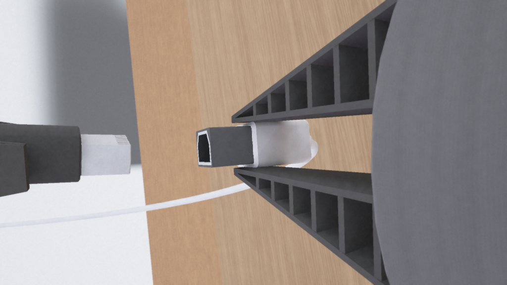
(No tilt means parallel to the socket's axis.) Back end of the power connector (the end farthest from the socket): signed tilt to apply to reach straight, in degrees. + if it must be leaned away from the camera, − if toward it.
6.5°
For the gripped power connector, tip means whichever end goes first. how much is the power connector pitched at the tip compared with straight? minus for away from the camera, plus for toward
-6.5°
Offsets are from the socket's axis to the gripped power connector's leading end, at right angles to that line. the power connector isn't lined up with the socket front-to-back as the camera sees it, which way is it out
back, away from the camera
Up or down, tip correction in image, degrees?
Up 3.7°
